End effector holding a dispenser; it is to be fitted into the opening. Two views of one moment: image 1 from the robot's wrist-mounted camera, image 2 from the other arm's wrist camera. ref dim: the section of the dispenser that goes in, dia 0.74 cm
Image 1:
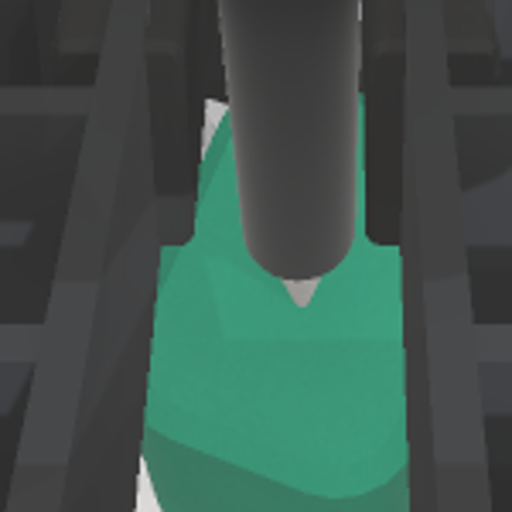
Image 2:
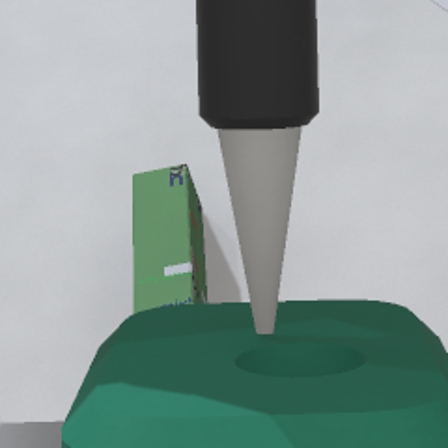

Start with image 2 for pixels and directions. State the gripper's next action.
Move the dispenser 2.9 mm to the right and 7.7 mm toward the viewer. Then guide it straight in.
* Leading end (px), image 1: (301, 299)
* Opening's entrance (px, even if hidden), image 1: (303, 223)
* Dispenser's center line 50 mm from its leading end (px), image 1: (292, 68)
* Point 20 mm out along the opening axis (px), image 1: (300, 139)
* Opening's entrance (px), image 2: (300, 359)
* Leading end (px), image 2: (264, 332)
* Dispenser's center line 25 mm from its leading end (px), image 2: (257, 42)
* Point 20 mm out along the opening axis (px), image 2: (294, 111)
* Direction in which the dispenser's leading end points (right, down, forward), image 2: [0.03, 1.00, -0.01]
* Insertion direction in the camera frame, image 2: [0.03, 1.00, -0.01]
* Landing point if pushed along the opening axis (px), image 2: (265, 337)
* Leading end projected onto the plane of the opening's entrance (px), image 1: (302, 301)
